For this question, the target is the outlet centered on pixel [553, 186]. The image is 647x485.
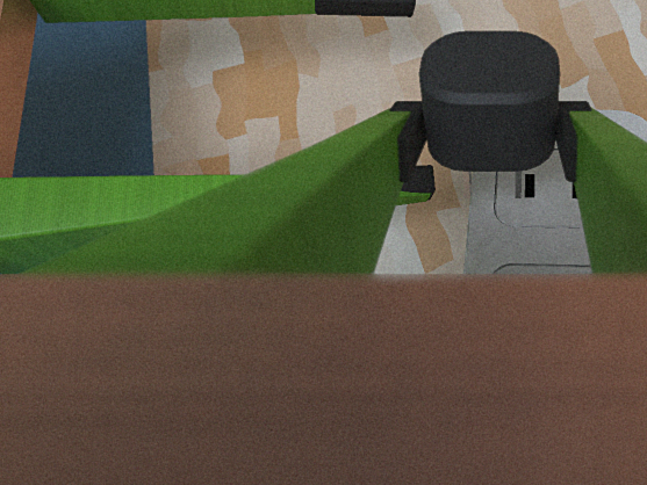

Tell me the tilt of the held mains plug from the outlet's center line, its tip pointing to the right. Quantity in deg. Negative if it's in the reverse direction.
-1

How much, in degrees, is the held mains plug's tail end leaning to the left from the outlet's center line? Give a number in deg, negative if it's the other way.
-1

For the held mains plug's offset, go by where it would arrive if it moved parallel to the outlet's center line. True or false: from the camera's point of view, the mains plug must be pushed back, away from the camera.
True

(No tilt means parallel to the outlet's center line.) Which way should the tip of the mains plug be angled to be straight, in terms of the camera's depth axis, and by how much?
Away from the camera, 8°

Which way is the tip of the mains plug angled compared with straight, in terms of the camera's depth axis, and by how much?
Toward the camera, 8°

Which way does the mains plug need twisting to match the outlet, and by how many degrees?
Clockwise, 2°

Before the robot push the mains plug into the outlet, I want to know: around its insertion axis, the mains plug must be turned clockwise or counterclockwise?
Clockwise

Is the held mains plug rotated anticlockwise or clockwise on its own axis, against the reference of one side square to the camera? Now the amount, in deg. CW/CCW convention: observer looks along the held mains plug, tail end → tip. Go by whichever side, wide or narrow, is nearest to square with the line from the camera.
2° clockwise
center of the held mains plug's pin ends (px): (493, 189)
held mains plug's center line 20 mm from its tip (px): (491, 134)
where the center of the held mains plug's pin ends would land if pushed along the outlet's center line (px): (494, 205)
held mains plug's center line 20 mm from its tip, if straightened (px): (489, 143)
